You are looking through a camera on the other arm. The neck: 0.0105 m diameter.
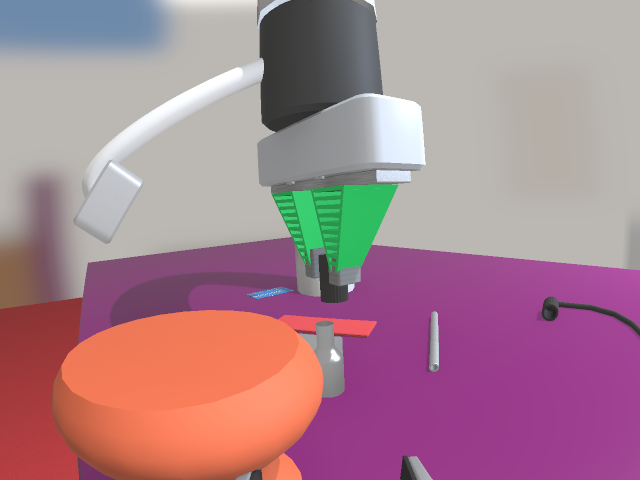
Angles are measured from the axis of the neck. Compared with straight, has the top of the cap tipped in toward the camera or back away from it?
It has tipped 4 degrees back away from the camera.
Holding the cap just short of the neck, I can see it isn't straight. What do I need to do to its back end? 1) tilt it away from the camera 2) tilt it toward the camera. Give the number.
2
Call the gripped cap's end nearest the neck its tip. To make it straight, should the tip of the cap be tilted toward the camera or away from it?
The tip should be tilted 4° away from the camera.
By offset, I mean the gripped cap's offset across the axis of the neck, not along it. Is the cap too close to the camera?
No.
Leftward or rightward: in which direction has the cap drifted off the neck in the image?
Rightward
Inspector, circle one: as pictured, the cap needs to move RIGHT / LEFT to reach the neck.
Left
